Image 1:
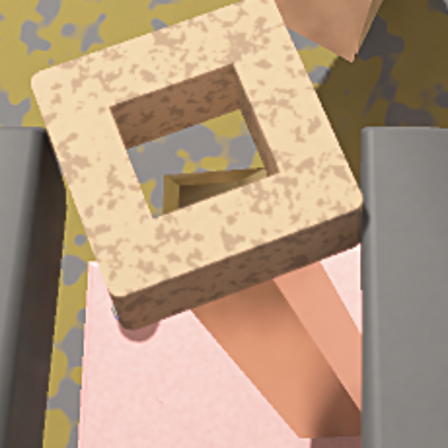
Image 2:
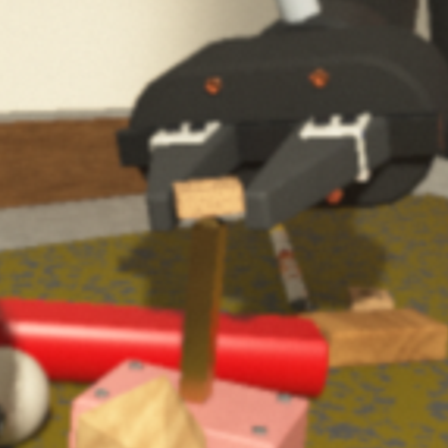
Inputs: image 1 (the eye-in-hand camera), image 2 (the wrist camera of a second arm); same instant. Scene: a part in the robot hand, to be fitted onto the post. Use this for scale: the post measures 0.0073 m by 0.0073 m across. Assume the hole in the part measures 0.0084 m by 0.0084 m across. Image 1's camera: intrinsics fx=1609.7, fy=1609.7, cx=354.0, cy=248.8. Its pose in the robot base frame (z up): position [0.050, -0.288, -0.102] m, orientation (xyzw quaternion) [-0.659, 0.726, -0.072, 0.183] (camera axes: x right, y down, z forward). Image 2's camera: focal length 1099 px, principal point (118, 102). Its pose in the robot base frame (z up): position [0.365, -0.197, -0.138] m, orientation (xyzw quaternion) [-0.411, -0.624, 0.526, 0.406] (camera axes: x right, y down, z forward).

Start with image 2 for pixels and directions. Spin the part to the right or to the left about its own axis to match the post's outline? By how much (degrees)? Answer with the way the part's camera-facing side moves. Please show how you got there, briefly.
Across its leading end, its midline runs from (177, 212) to (241, 206)
Matched to the post, that would run from (179, 210) to (240, 209)
So it's rolled about 22° to the right
Answer: 22° left

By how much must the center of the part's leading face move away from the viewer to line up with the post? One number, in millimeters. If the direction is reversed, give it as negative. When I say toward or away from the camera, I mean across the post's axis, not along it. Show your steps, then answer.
Image 2: leading end at (209, 209), post at (210, 216)
Image 1: leading end at (202, 182), post at (208, 211)
Let g be the gap along the axis, d the offset away from image 2's camera, and s the offset to the right in image 2
s ≈ -0.5 mm
In image 2 it looks 1.7 mm out along the axis: 0.98 g + 0.21 d = 1.7
In image 1 it looks 1.8 mm out along the axis: 0.45 g - 0.86 d + 0.25 s = 1.8
Solving: g = 2.0 mm, d = -1.2 mm
Answer: 1.2

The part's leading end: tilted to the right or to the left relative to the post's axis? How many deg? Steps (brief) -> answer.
Leading end at (209, 209)
10 mm back along its center line: (205, 171)
If it were straight, that would be at (212, 171)
The difference has a component of 6.9 px to the left
At about 3.91 px/mm, that's 6.9 / 3.91 = 1.8 mm
Its top leans asin(1.8 / 10) = 10° that way, so its leading end points to the right
Answer: 10° right

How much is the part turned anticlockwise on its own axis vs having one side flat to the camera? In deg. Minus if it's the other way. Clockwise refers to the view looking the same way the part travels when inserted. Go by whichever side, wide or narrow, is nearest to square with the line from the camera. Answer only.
3

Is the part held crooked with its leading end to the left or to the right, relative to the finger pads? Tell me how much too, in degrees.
Hard to tell from this view: probably between 25° left and 7° right. A closer look or another angle would help.

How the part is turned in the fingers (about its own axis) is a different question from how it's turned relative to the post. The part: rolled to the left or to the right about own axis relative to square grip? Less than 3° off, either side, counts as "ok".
right
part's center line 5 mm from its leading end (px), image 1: (195, 148)
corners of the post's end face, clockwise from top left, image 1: (179, 185), (238, 181), (237, 238), (177, 242)
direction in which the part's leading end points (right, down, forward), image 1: [0.00, 0.39, 0.92]
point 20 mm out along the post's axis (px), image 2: (217, 139)
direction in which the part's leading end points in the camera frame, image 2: [0.10, 0.99, 0.09]
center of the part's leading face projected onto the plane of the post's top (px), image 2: (208, 217)
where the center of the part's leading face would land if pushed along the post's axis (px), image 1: (210, 193)

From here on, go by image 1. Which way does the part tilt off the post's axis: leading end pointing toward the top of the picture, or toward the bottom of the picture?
down

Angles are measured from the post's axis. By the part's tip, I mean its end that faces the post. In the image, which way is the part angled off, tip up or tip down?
Tip down
